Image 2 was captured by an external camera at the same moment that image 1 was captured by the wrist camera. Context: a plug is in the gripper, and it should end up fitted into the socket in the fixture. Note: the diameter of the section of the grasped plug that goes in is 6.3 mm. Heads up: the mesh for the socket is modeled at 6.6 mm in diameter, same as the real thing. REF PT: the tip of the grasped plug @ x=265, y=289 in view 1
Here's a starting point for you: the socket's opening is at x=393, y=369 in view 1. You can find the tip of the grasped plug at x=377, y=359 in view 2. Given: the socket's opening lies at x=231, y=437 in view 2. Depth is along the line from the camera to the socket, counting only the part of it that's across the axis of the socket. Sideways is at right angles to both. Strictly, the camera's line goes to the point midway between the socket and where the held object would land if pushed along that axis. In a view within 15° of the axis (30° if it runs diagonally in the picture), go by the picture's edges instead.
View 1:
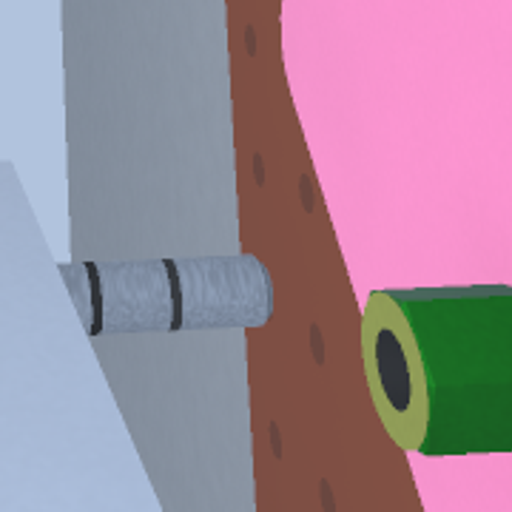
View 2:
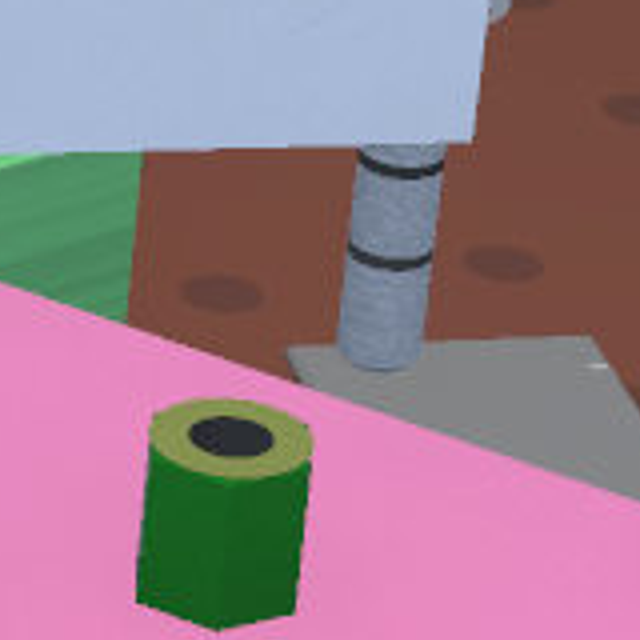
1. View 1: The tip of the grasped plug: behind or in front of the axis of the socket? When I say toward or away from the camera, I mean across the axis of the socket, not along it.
Behind
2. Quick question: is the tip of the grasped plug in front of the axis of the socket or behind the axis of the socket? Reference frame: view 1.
Behind
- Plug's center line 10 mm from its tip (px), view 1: x=163, y=294
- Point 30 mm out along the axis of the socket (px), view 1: x=55, y=387
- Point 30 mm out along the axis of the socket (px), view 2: x=270, y=76
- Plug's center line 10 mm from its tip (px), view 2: x=391, y=239
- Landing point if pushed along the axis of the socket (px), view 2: x=366, y=453
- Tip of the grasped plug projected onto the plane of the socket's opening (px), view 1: x=346, y=285
